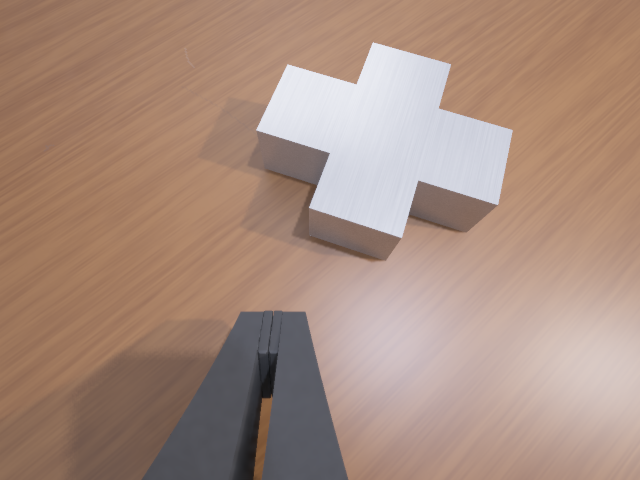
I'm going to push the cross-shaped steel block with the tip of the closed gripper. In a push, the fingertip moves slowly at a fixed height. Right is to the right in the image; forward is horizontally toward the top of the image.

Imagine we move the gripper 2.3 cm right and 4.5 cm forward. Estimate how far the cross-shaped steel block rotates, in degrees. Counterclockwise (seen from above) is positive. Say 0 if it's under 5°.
0

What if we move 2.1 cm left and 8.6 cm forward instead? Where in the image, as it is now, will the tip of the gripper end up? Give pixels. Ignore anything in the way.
(227, 91)

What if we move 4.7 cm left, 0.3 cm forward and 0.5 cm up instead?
(102, 321)

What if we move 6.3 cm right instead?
(490, 333)

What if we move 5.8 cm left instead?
(68, 332)
